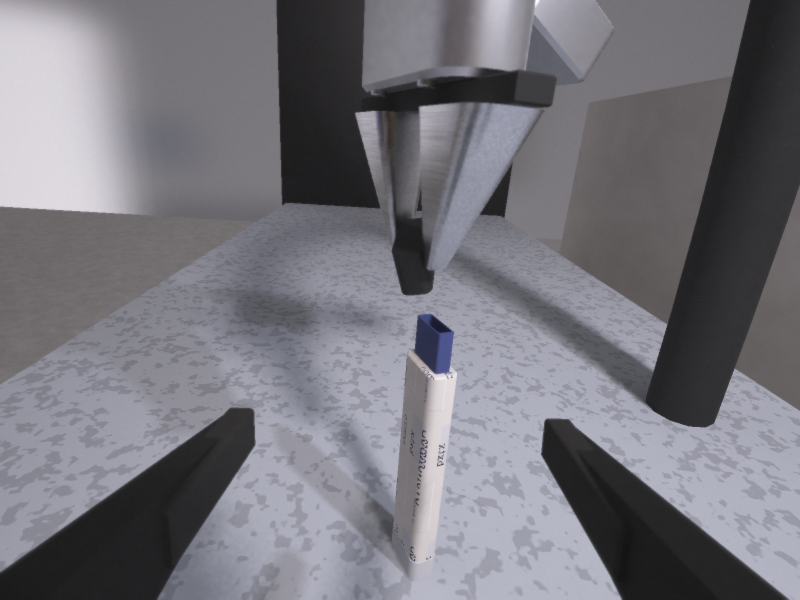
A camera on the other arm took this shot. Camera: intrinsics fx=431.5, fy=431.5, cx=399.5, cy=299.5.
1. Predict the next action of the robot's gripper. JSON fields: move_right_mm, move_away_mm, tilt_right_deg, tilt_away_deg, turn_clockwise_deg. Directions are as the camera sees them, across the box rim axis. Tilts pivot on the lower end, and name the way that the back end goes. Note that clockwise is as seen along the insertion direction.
{"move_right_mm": 7.0, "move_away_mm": 5.0, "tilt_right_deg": 13, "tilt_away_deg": 18, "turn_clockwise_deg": -32}
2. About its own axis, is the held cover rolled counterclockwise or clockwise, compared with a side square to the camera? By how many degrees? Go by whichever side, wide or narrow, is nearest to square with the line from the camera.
clockwise, 12.1 deg
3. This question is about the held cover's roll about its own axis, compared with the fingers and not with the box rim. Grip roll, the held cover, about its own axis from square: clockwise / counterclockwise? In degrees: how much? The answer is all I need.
clockwise, 33.6 deg
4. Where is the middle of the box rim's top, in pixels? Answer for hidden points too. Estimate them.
(435, 323)
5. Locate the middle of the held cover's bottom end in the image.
(419, 275)
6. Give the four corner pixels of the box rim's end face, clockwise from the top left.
(416, 314), (431, 313), (455, 332), (439, 334)
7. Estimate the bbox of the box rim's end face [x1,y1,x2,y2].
[416, 313, 455, 334]
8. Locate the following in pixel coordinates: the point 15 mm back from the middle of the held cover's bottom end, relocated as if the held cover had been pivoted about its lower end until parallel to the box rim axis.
(423, 231)
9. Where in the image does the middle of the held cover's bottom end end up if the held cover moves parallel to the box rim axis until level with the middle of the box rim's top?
(415, 327)
